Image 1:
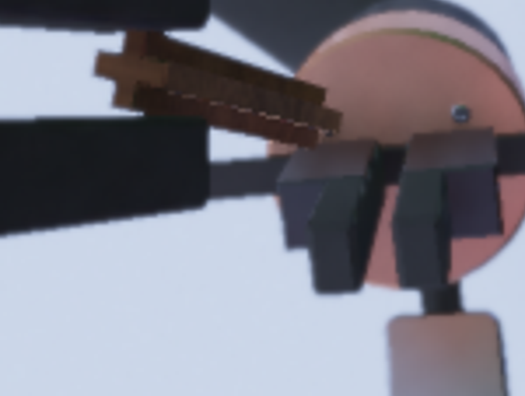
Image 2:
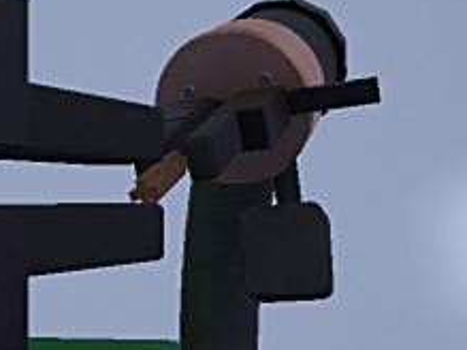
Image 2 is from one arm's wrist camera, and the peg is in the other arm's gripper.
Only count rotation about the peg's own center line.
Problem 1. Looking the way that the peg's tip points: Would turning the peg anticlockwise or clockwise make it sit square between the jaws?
anticlockwise
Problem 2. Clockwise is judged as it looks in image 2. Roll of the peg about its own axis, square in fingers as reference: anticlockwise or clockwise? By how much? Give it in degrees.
9° anticlockwise
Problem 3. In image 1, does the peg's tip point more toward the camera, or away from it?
away
